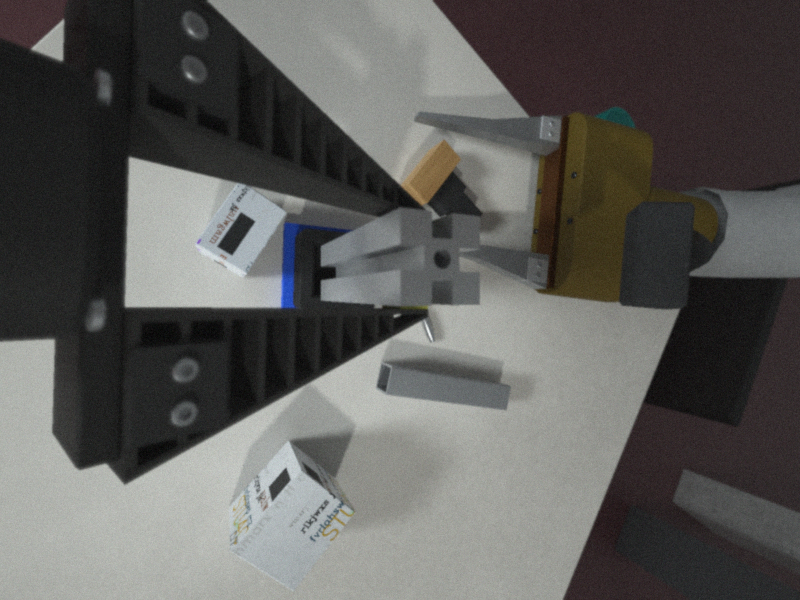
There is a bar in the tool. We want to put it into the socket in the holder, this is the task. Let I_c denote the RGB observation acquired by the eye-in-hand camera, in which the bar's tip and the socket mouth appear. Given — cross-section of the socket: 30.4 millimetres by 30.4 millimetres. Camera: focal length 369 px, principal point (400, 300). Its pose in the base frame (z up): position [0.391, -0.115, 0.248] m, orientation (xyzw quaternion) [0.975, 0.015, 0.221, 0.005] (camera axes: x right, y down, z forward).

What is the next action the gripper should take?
Move the bar 2.6 mm toward the top of the picture. Then push it straight in.
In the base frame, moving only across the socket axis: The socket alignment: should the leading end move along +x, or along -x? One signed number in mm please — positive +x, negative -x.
-0.1
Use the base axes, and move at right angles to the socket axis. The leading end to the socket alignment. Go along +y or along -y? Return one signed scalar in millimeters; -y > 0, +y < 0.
-2.6
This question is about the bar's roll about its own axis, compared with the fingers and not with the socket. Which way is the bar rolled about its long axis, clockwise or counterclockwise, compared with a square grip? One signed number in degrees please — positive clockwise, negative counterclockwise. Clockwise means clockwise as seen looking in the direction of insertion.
-2
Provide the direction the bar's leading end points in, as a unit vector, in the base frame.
[0.00, 0.00, -1.00]
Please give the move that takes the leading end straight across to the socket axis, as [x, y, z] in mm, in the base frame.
[-0.1, 2.6, 0.0]
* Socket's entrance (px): (340, 270)
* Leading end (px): (347, 274)
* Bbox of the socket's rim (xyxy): [314, 243, 364, 296]
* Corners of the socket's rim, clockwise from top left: (315, 243), (364, 247), (363, 296), (314, 295)
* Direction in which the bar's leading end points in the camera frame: [-0.43, -0.02, 0.90]
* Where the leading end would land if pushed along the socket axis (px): (340, 275)
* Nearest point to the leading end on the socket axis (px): (347, 269)
